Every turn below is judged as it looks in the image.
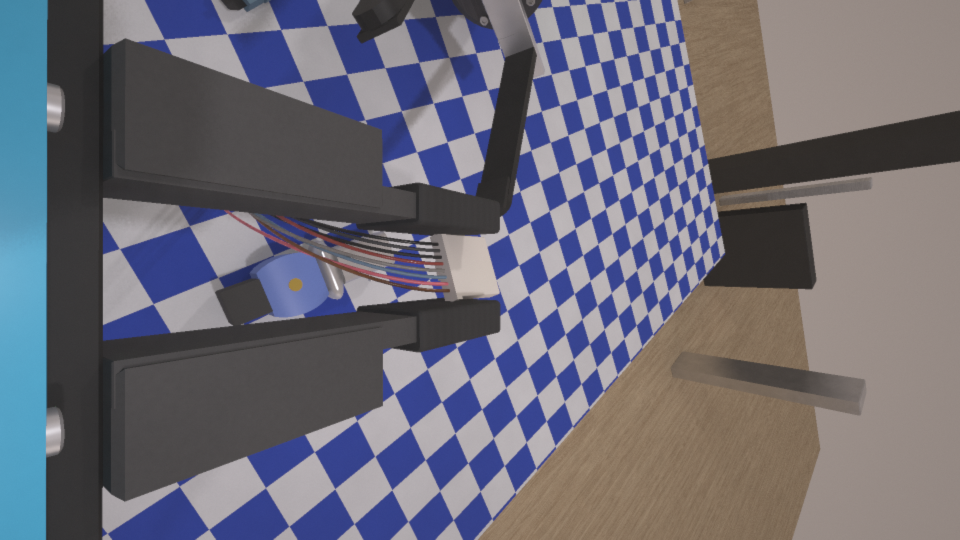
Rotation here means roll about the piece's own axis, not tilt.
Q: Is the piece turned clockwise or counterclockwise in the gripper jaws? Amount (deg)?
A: Counterclockwise, 19°
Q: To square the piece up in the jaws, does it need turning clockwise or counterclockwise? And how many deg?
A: Clockwise, 19°
